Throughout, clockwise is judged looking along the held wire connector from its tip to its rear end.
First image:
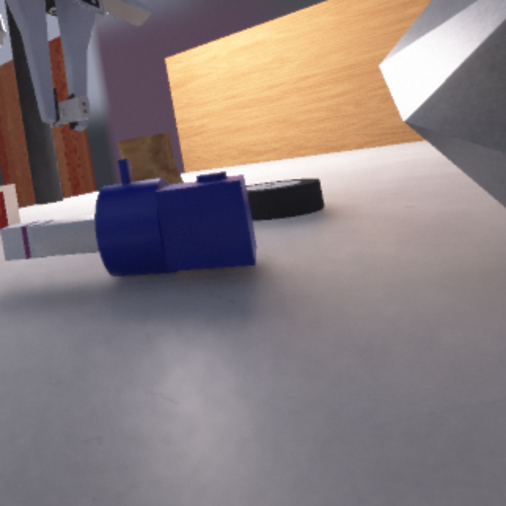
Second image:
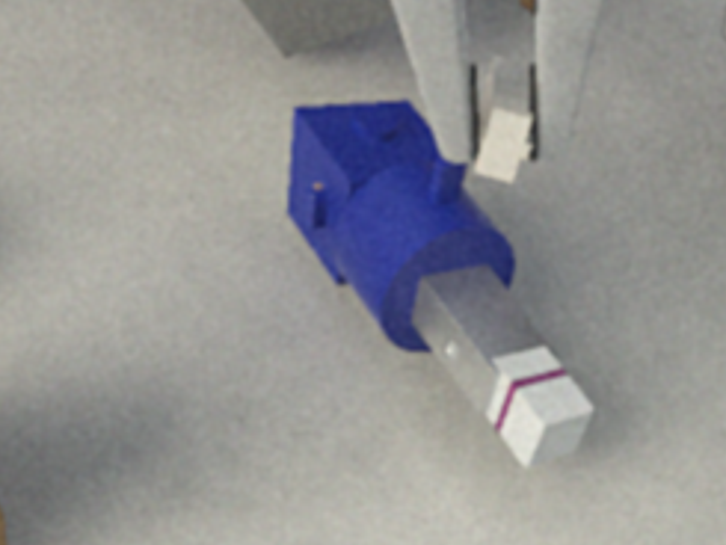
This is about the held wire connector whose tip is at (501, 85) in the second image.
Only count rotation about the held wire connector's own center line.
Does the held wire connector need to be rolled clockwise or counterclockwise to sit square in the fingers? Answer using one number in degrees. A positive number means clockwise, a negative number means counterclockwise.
18
